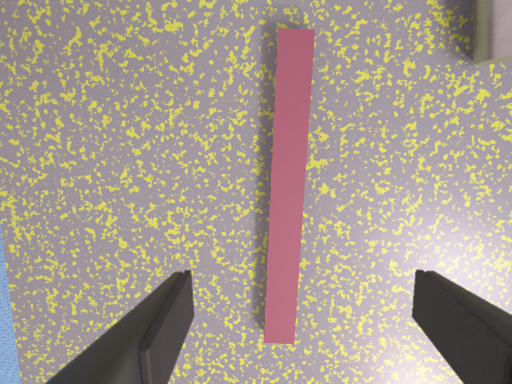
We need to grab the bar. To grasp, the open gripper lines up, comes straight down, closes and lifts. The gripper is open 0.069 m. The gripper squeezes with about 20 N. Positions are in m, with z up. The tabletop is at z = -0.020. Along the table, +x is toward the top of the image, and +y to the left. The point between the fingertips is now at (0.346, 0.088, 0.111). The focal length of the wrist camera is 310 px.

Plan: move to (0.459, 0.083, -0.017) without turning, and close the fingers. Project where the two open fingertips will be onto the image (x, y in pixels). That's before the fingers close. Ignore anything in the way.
(239, 35) and (346, 31)

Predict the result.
It's held firmly, and lifts cleanly.
